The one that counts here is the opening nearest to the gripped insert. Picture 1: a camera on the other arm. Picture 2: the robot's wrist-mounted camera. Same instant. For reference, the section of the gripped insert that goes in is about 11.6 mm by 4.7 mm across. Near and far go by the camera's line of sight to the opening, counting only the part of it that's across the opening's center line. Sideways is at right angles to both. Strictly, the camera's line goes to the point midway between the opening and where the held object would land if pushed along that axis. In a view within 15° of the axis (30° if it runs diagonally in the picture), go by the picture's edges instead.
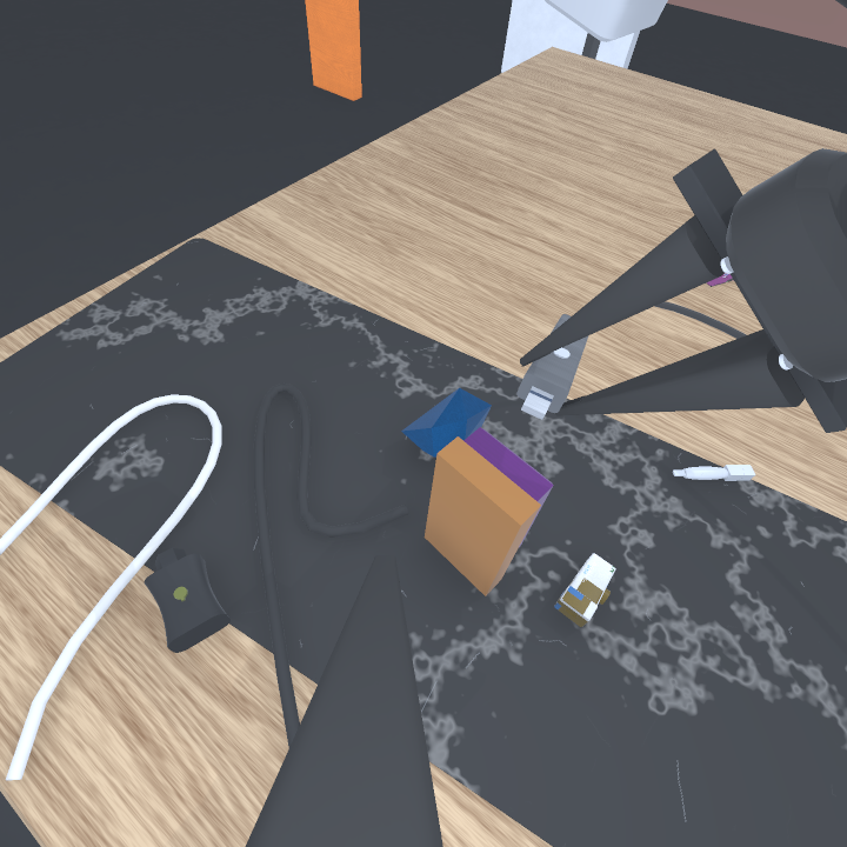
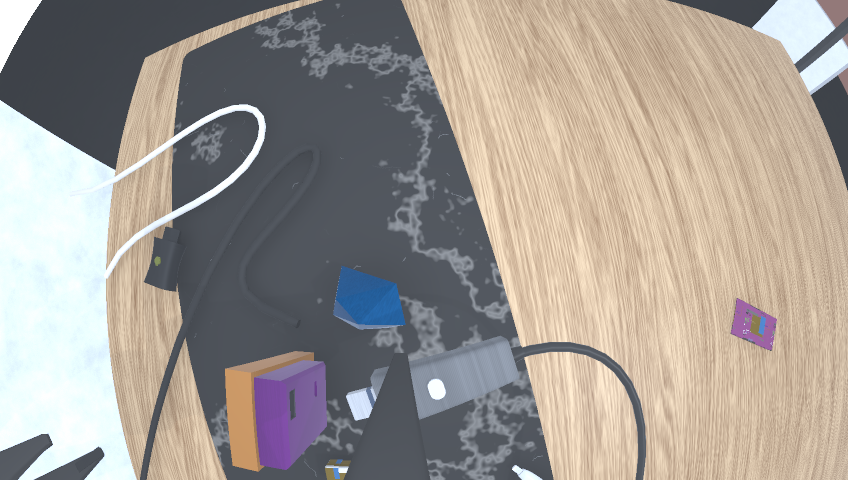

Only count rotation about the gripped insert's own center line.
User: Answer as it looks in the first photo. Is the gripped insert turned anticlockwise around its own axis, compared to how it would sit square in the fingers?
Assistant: yes

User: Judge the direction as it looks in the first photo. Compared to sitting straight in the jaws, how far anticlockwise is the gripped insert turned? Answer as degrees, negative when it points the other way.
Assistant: 29.9

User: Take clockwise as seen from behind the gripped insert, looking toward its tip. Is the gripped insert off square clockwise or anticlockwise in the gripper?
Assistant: clockwise

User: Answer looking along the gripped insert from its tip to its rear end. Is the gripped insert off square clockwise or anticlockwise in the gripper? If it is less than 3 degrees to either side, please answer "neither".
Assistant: anticlockwise
